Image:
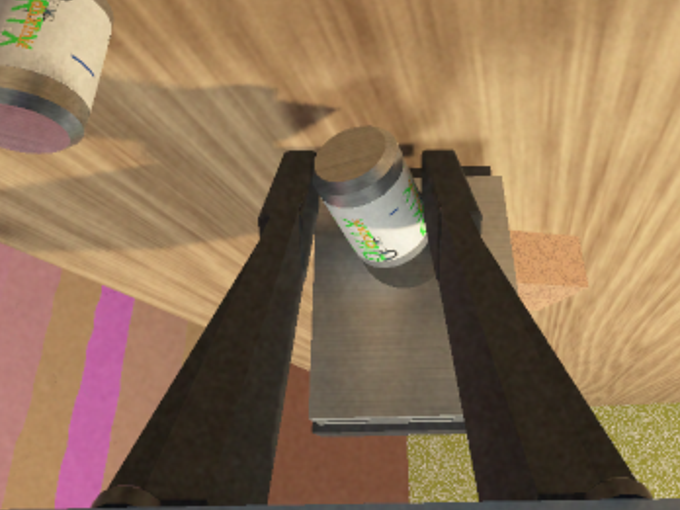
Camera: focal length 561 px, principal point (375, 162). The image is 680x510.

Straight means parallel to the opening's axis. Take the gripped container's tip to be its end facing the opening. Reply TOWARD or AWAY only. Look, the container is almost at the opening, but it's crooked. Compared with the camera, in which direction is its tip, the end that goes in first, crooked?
TOWARD
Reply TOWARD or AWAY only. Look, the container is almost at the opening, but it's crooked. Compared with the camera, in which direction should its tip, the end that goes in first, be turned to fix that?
AWAY
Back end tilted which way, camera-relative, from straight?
Away from the camera.
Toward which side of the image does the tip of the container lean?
Right
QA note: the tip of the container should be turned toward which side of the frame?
Left
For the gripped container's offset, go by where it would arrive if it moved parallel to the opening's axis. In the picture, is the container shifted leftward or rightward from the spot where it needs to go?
It's shifted leftward.
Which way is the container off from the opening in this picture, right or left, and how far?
Left, 2 mm
